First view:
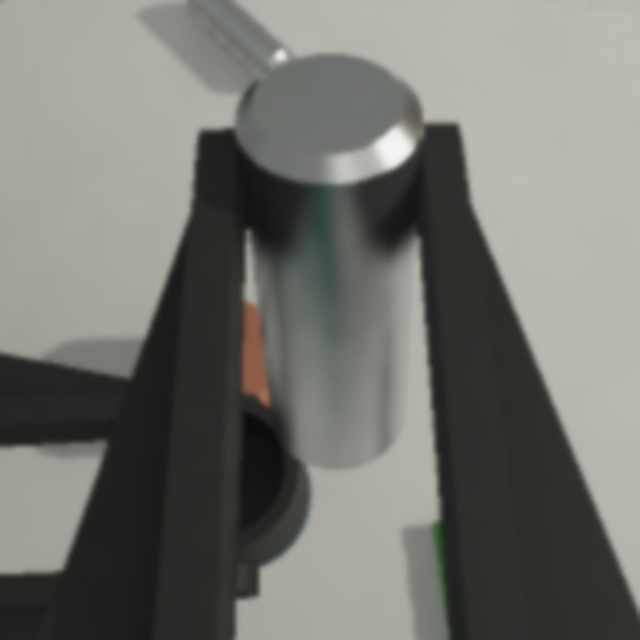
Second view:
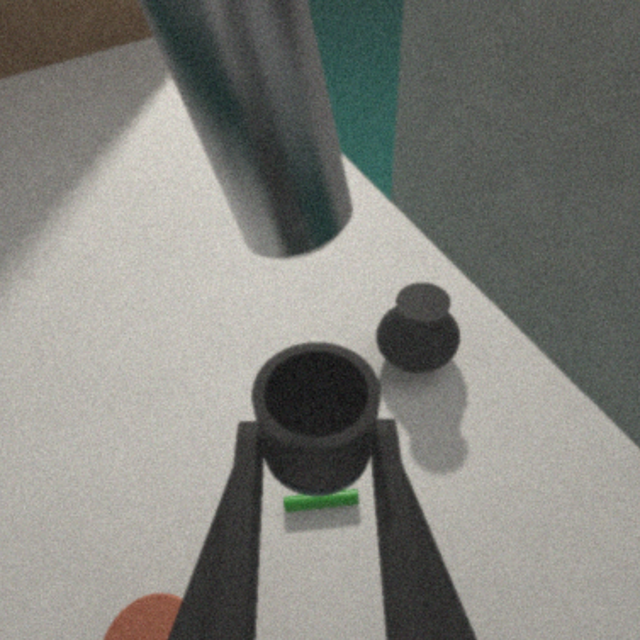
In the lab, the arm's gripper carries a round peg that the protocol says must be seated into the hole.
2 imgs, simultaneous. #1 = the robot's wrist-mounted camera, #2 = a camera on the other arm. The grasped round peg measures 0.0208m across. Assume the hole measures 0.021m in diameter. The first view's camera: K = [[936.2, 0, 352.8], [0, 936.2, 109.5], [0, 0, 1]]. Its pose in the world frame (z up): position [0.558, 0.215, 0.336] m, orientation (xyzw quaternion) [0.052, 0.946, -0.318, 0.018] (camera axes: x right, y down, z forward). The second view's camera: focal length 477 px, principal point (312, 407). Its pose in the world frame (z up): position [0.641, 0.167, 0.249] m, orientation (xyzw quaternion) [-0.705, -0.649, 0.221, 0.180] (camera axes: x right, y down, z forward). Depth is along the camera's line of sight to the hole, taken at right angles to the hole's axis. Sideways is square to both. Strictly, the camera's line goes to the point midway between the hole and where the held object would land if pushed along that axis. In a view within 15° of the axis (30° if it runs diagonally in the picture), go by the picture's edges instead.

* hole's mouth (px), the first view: (224, 469)
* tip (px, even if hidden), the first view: (338, 412)
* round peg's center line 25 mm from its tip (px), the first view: (335, 316)
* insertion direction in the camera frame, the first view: [0.06, 0.55, 0.83]
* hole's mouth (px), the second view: (316, 391)
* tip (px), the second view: (300, 230)
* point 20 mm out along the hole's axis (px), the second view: (314, 321)
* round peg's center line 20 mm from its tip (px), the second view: (263, 118)
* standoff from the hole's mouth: 21.6 mm
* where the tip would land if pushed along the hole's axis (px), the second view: (304, 313)
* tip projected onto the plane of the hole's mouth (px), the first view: (347, 447)
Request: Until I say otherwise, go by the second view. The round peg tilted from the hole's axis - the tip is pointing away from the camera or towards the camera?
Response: towards
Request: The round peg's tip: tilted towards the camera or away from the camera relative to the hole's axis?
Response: towards
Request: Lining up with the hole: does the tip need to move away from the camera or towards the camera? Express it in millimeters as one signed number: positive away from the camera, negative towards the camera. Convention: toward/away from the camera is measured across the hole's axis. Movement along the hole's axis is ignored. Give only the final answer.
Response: -21.5
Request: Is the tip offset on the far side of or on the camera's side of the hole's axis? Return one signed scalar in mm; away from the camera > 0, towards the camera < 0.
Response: 21.5
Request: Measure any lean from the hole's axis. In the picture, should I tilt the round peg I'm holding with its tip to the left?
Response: Yes
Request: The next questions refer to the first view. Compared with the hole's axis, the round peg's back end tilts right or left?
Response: right
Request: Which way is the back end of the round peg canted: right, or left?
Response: It's canted right.
